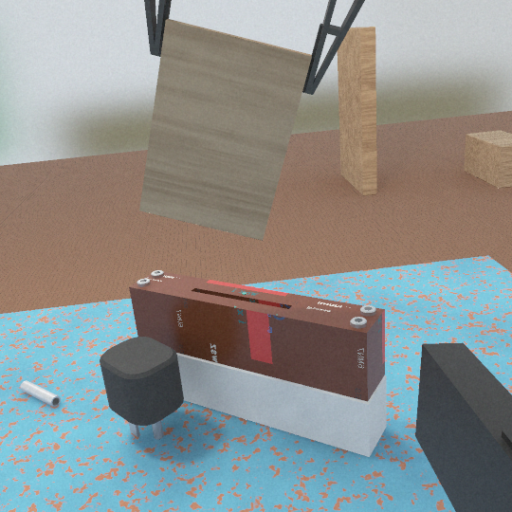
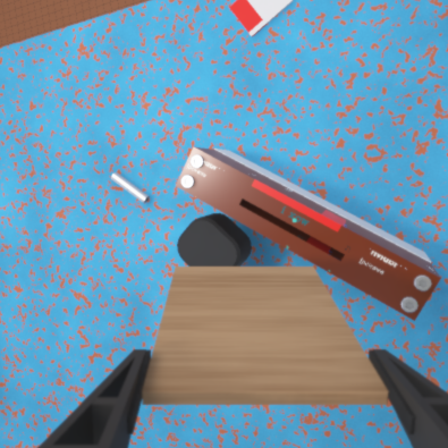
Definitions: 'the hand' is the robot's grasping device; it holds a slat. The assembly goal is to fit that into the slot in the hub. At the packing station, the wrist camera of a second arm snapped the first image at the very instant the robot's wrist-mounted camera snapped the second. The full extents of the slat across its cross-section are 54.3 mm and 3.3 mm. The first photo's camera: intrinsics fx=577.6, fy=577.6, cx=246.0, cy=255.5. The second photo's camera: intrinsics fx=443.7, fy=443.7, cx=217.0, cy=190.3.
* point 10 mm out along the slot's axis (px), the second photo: (286, 231)
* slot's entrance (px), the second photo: (290, 228)
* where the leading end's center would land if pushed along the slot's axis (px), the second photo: (266, 251)
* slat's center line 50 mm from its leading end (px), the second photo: (254, 334)
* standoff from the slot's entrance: 42 mm
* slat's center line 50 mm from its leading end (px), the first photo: (224, 112)
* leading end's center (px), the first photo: (201, 224)
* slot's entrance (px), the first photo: (239, 298)
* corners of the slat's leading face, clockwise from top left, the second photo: (175, 266), (313, 266), (312, 274), (175, 274)

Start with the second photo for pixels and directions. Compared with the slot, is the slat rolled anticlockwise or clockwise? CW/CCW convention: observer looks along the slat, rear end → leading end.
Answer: anticlockwise

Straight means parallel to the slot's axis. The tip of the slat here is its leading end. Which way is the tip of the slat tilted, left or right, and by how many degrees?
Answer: Left, 18 degrees

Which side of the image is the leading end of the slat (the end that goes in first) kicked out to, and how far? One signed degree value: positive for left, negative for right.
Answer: 18°

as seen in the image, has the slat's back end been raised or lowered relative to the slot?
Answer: it's been lowered.

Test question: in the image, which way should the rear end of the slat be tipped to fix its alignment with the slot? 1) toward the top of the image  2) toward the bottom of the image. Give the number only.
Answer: 1
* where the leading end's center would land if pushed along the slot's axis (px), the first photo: (212, 310)
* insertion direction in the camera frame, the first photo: [0.09, 0.93, 0.37]

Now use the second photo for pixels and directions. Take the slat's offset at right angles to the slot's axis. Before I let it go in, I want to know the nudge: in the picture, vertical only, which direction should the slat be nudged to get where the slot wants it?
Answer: Up
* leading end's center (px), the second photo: (244, 270)
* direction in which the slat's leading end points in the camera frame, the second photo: [0.00, -0.19, 0.98]

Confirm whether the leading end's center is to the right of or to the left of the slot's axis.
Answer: left
